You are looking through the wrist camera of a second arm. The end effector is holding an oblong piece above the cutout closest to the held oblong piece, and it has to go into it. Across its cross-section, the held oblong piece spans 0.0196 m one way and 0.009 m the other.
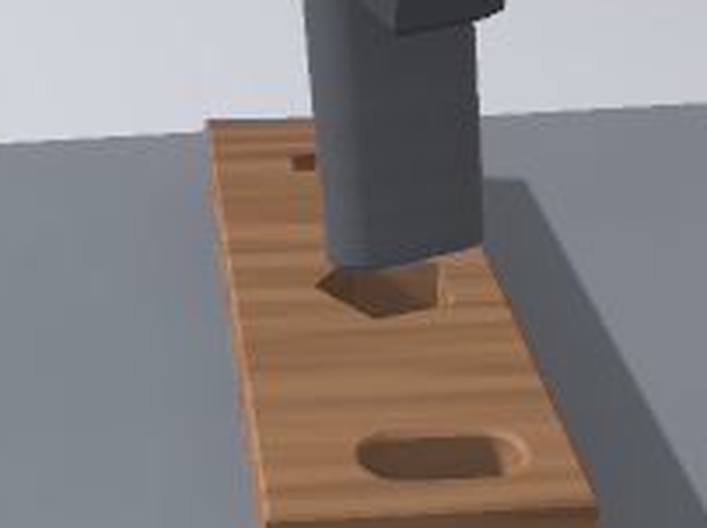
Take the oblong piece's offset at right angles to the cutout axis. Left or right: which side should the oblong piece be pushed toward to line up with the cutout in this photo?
right
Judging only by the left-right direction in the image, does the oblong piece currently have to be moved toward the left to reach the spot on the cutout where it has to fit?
No
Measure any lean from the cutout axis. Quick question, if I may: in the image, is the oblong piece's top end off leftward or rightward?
It is off 8° leftward.
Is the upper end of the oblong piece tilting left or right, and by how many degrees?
Left, 8 degrees
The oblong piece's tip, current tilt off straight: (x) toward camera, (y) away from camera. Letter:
x
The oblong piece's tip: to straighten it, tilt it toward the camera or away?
Away, by 13°.
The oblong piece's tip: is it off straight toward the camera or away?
Toward, by 13°.
